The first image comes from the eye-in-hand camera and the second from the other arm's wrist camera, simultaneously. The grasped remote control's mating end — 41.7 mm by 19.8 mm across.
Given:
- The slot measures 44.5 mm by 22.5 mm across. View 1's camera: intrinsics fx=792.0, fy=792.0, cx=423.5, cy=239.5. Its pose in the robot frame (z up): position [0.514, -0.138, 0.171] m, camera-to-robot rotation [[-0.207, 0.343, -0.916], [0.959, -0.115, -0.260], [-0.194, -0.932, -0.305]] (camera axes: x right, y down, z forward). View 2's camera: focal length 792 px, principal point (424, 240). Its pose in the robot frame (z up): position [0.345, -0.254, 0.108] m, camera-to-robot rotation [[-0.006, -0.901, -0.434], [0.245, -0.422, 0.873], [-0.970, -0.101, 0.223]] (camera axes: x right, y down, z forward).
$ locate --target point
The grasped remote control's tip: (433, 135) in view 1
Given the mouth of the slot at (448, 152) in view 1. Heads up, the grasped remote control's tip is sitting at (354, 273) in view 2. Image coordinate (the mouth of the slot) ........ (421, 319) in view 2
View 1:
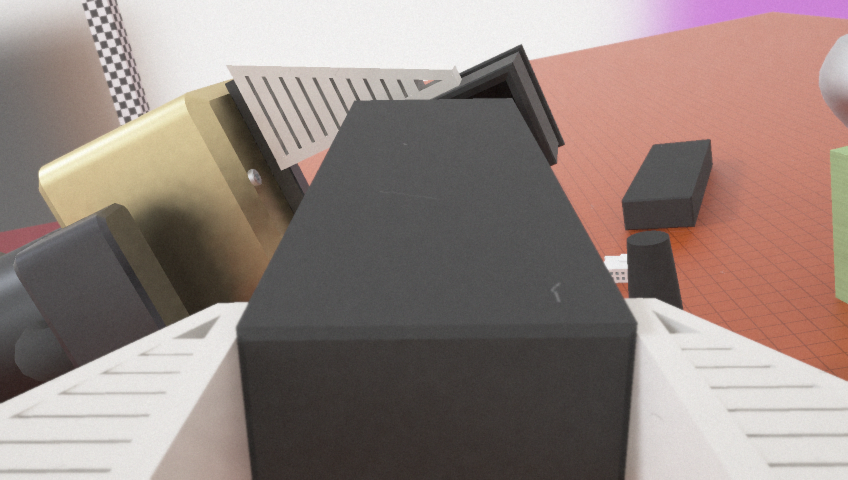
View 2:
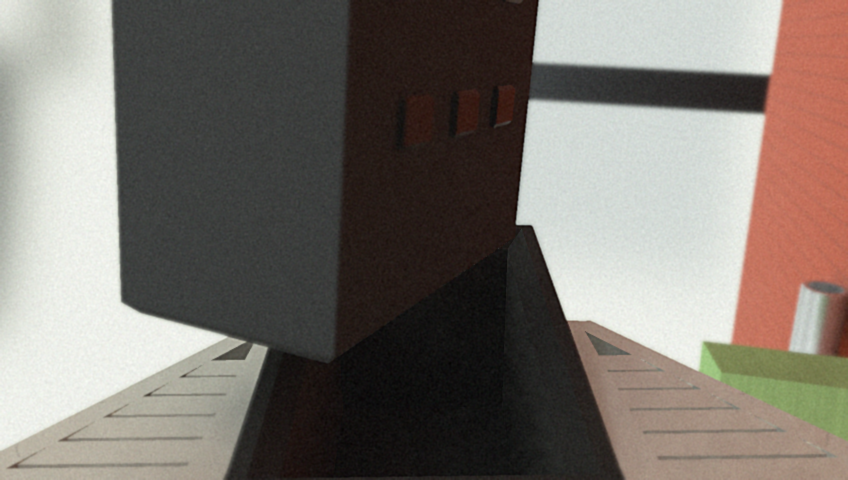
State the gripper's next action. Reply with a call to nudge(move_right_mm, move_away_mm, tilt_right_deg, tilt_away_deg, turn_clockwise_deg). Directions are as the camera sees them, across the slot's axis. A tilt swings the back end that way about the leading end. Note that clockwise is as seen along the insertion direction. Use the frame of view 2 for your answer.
nudge(6.6, 0.2, -5, -8, -25)

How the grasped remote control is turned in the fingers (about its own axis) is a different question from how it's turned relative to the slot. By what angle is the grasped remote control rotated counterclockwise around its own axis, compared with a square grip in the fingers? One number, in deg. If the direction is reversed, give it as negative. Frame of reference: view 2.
0

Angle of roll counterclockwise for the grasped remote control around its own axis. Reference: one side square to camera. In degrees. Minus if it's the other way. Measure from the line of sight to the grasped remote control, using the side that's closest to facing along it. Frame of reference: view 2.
-28
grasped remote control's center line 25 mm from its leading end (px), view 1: (433, 157)
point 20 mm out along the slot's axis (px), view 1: (437, 169)
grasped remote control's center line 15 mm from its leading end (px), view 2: (361, 122)
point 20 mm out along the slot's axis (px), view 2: (419, 130)
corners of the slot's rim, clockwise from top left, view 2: (332, 236), (508, 234), (569, 457), (276, 461)
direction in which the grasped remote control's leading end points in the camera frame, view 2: [-0.07, 0.96, 0.26]
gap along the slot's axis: 6 mm
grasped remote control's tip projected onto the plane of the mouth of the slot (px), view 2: (356, 322)
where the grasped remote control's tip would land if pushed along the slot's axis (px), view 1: (436, 131)

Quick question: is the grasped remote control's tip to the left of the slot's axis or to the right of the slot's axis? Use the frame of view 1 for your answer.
left
